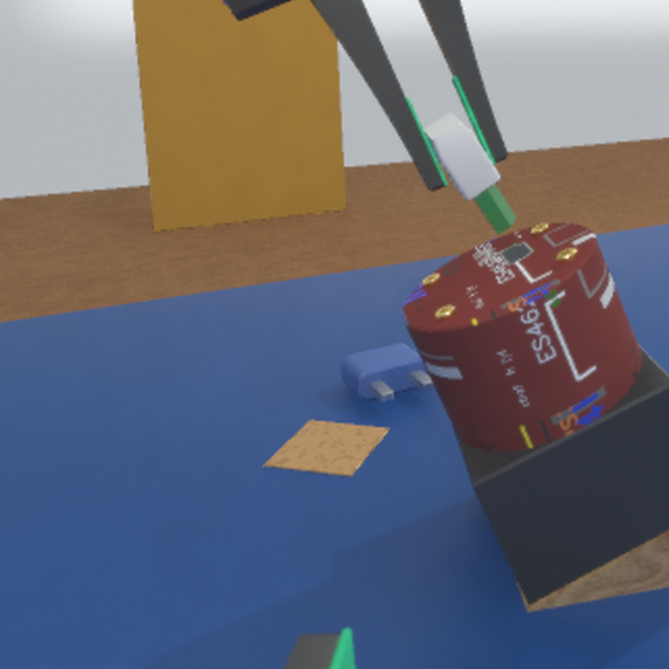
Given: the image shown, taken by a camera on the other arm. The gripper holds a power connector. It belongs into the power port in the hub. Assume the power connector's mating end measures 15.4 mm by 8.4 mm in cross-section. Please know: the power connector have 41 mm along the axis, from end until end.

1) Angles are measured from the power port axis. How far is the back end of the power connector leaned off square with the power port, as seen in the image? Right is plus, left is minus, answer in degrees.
-8.7°
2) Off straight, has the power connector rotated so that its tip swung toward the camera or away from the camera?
Away from the camera
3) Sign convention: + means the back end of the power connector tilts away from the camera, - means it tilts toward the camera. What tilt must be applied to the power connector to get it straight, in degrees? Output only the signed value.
+9.8
